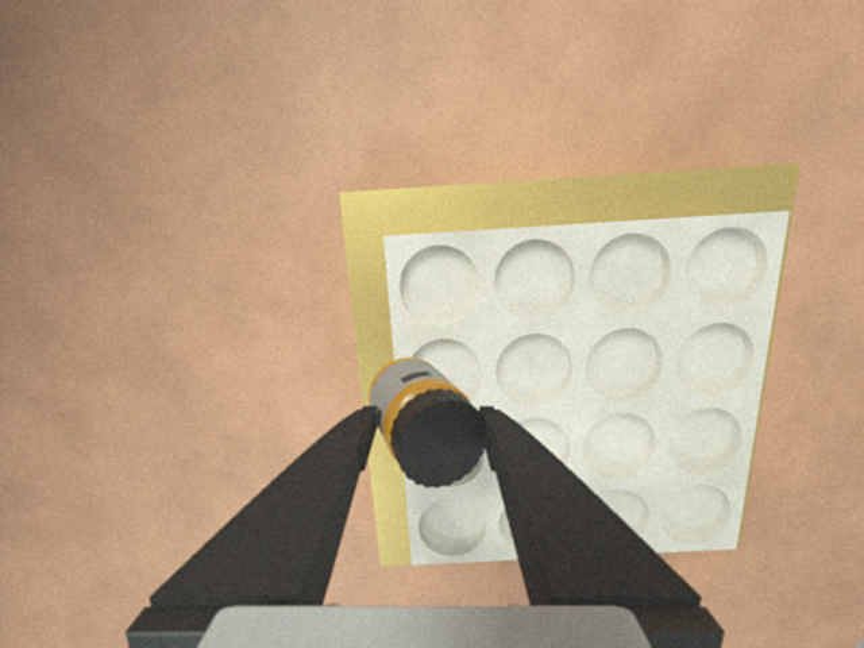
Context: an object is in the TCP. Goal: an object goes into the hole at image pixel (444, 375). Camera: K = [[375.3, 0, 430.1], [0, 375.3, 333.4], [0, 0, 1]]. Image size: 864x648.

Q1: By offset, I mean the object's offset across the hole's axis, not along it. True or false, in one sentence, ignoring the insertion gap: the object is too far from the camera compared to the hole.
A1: True, it is too far from the camera.

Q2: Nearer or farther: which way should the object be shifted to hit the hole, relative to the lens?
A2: Nearer

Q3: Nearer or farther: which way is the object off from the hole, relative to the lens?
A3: Farther

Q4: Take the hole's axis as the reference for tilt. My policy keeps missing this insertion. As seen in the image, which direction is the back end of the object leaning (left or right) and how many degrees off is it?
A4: Right, 20 degrees

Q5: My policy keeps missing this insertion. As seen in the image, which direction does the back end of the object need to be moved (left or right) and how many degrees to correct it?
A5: Left, 20 degrees

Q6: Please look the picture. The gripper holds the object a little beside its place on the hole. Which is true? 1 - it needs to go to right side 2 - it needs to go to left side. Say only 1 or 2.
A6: 1

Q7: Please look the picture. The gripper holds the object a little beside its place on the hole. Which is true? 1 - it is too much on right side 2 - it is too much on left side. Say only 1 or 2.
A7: 2

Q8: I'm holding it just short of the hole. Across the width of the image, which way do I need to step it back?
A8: To the right.
